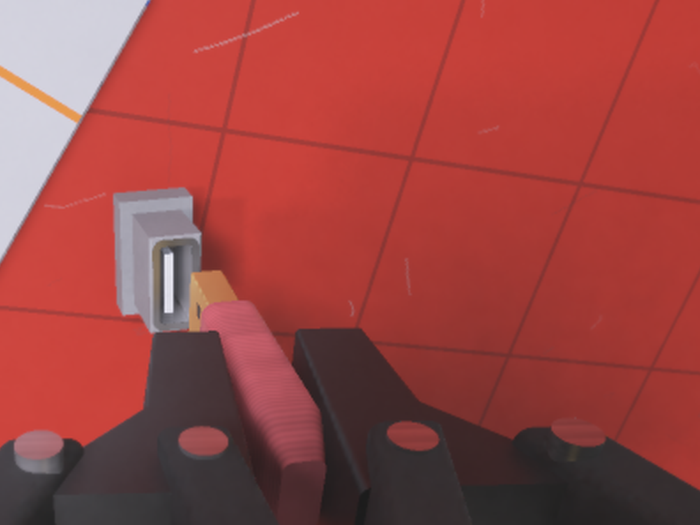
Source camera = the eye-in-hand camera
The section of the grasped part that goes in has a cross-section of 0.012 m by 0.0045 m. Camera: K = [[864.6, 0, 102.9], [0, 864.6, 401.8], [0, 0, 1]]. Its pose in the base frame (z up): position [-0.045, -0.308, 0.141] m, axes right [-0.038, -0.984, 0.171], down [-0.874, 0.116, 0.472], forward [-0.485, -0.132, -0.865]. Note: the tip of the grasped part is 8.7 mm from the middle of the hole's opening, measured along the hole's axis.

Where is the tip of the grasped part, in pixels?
(204,308)

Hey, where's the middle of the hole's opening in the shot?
(175,285)

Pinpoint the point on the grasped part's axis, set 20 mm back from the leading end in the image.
(240,380)

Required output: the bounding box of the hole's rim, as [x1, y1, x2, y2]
[159, 244, 192, 324]

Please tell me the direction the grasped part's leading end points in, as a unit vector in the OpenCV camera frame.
[-0.13, -0.54, 0.83]

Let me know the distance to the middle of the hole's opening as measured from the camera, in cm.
13.4 cm

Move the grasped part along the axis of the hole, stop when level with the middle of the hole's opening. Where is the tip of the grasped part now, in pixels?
(188,287)

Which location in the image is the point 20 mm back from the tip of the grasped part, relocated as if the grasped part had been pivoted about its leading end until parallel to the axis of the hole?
(247,369)

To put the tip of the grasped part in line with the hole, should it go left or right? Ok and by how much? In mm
2.1 mm left

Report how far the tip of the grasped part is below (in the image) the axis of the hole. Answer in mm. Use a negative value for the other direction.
0.4

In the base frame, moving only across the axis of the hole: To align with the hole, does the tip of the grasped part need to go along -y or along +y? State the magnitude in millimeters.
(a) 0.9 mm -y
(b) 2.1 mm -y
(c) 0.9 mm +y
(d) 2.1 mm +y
d

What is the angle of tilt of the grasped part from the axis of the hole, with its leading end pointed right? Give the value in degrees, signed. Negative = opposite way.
2

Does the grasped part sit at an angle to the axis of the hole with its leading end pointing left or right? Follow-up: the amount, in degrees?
2° right

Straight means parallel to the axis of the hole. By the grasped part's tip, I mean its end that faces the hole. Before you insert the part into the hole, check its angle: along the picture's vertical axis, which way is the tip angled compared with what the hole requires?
Up

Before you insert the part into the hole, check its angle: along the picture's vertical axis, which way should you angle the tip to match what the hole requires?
Down

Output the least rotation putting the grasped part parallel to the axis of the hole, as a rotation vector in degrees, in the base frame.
[2, 4, 0]

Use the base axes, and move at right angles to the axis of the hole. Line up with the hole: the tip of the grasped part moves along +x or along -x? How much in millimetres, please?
0.5 mm +x

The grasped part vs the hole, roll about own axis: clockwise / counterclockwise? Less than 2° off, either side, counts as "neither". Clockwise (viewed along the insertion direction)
neither

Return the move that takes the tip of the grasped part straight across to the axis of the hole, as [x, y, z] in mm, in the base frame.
[0.5, 2.1, 0.0]
